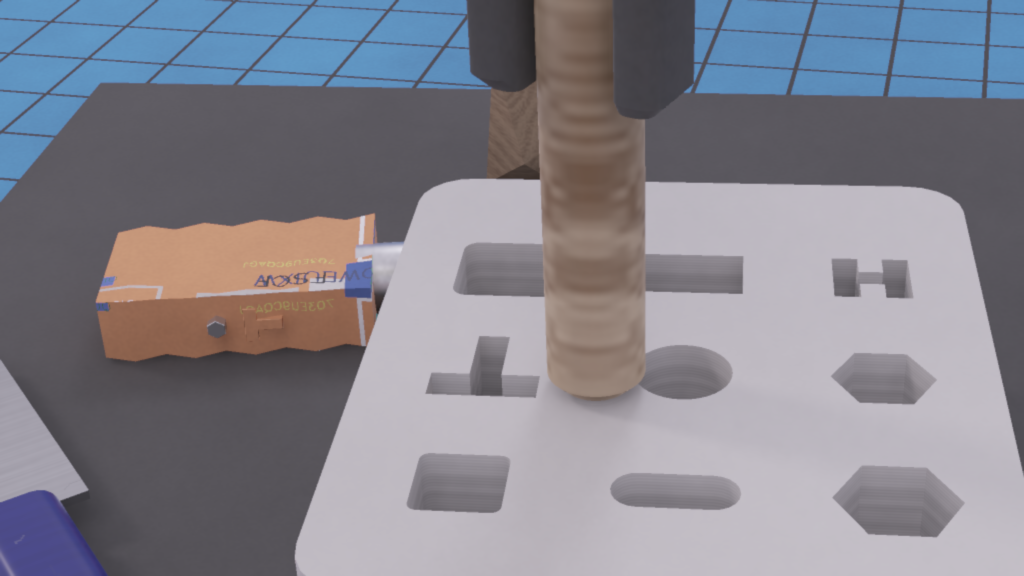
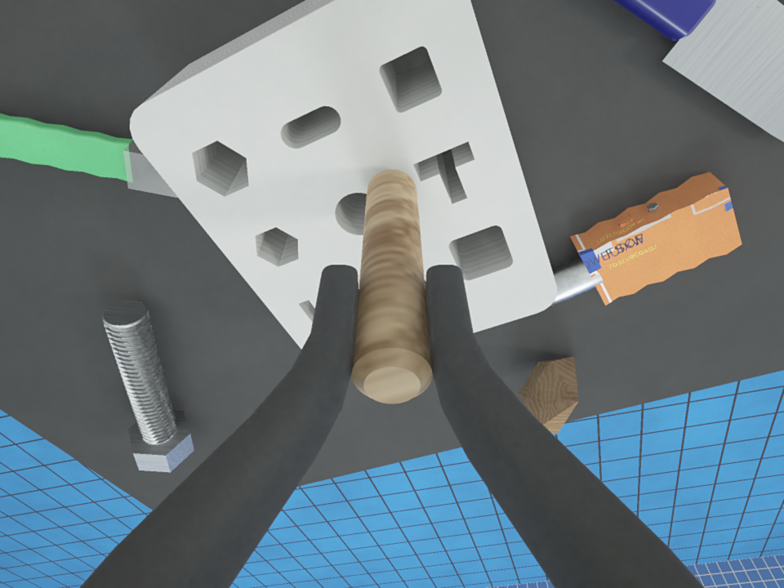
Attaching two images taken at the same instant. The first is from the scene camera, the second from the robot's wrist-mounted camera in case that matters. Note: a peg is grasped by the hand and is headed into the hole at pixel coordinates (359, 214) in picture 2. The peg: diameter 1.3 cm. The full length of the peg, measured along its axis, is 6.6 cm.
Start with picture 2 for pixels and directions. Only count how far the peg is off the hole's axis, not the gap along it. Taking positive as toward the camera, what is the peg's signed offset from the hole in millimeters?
+8 mm
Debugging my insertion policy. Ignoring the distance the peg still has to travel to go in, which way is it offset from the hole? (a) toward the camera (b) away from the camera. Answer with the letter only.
a
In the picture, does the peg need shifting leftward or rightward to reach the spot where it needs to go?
It needs shifting leftward.
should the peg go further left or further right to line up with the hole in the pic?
further left
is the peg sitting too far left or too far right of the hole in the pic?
too far right
